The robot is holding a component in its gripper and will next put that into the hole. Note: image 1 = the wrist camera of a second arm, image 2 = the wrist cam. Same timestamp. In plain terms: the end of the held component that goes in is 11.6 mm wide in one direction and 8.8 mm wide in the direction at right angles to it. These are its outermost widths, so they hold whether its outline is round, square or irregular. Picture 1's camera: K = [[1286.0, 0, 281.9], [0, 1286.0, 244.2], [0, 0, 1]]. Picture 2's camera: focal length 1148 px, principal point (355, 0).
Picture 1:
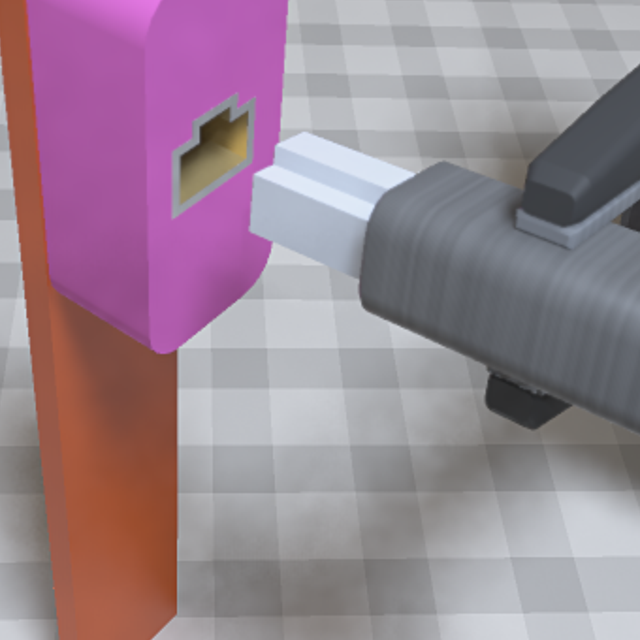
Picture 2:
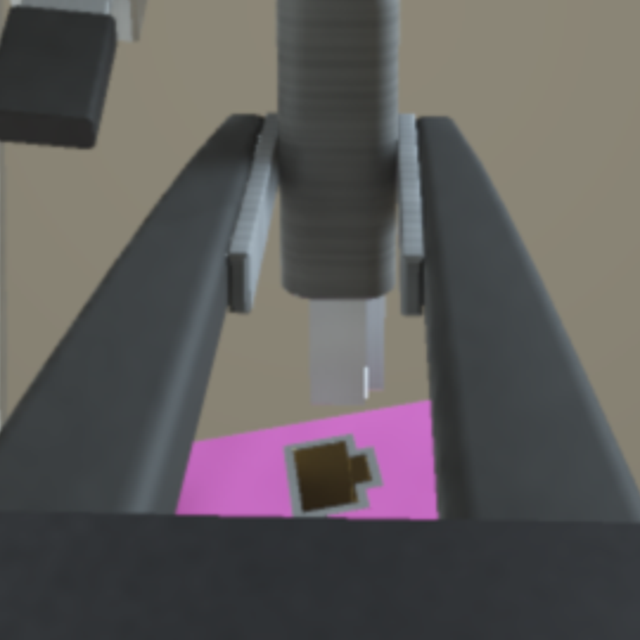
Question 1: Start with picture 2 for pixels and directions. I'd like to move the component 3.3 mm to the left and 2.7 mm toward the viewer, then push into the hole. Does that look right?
No. Swing the component's back end 6° to the left, pivoting on its tip. Turn it 10° anticlockwise, as seen from its back end. Then make that move, and slide it straight in.
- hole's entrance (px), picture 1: (214, 157)
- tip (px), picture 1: (284, 185)
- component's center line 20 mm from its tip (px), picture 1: (445, 251)
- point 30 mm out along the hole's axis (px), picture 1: (439, 273)
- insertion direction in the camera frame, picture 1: [-0.79, -0.42, 0.44]
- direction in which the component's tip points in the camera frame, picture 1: [-0.79, -0.35, 0.51]
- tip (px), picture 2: (339, 378)
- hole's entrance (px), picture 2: (324, 475)
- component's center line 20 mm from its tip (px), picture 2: (339, 231)
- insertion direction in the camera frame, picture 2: [0.10, 0.96, 0.28]
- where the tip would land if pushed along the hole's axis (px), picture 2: (348, 457)
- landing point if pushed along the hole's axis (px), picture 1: (200, 142)
